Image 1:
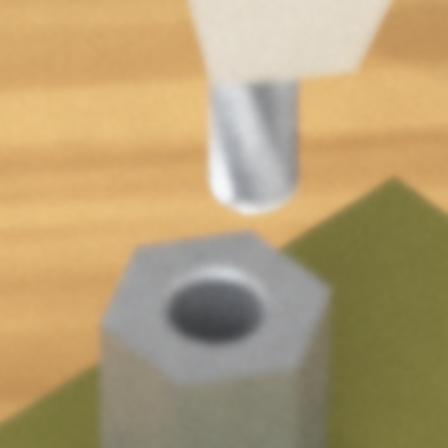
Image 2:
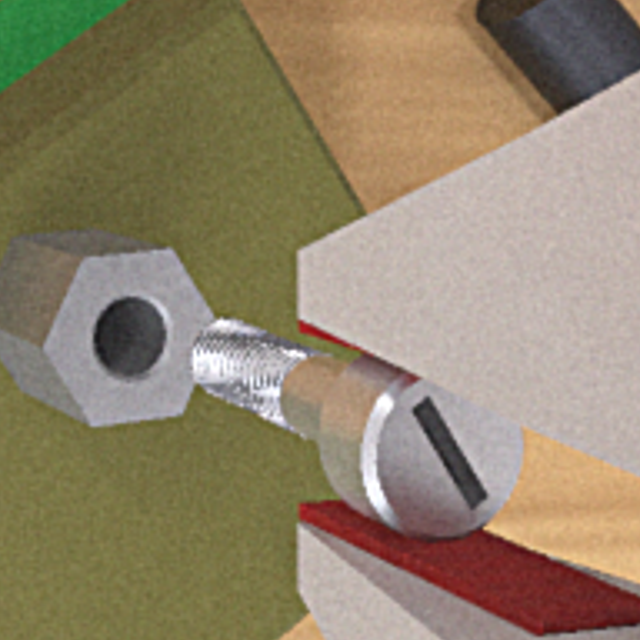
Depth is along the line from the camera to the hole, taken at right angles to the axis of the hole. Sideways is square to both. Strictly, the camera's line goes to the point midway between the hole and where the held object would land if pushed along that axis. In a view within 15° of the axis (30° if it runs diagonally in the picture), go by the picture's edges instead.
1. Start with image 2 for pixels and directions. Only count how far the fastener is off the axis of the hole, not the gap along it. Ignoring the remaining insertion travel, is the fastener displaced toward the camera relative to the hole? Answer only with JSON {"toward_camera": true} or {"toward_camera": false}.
{"toward_camera": false}
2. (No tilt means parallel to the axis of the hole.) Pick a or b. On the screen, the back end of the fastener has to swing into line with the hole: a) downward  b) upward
b
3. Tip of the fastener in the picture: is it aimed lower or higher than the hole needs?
higher
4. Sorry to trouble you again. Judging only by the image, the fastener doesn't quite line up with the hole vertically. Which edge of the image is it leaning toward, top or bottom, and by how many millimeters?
Top, 0.9 mm
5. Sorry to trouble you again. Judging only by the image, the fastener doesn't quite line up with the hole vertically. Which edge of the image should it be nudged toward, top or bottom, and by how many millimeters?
Bottom, 0.9 mm
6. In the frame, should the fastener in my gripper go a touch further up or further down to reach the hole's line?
down
